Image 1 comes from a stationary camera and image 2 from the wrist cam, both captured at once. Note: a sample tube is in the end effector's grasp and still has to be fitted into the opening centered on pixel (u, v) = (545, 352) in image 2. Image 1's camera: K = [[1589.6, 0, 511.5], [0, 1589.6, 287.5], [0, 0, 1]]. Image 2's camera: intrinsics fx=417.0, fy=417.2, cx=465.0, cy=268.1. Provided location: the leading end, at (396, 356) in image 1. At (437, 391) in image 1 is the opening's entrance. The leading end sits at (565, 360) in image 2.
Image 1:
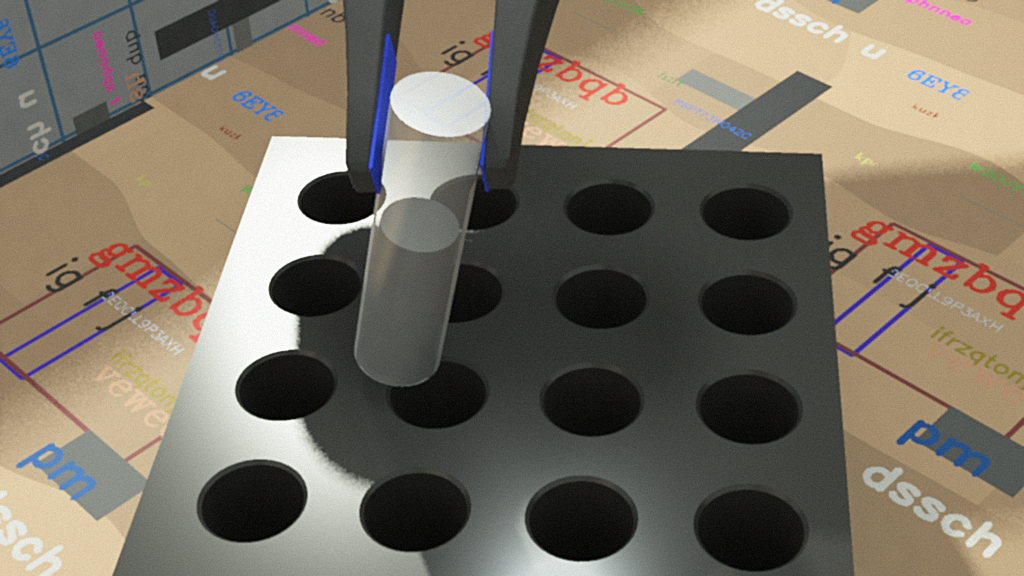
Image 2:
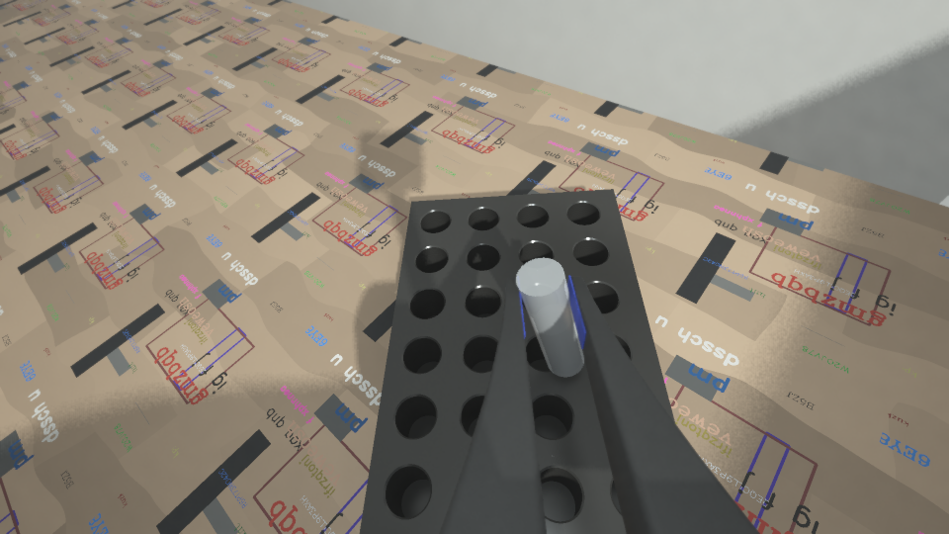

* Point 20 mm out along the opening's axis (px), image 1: (431, 324)
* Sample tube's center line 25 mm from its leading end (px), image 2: (558, 336)
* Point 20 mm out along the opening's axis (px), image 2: (546, 334)
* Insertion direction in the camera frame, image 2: [0.11, 0.60, 0.79]
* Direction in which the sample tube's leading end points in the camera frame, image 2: [0.31, 0.62, 0.72]
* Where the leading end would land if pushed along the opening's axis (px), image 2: (565, 363)
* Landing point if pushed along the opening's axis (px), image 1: (398, 368)
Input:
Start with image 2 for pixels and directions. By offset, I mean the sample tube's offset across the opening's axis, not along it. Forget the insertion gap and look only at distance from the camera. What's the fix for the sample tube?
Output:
Move it away from the camera.
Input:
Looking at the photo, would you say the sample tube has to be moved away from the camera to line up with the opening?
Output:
Yes
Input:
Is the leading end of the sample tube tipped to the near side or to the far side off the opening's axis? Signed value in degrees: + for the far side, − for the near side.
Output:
0
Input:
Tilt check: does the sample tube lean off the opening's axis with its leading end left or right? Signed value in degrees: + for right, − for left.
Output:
+12
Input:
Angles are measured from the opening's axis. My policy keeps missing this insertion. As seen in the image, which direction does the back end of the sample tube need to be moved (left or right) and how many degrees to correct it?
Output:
Right, 12 degrees
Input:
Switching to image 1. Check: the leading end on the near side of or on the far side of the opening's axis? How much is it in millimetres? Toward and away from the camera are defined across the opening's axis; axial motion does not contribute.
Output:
8.9 mm to the far side
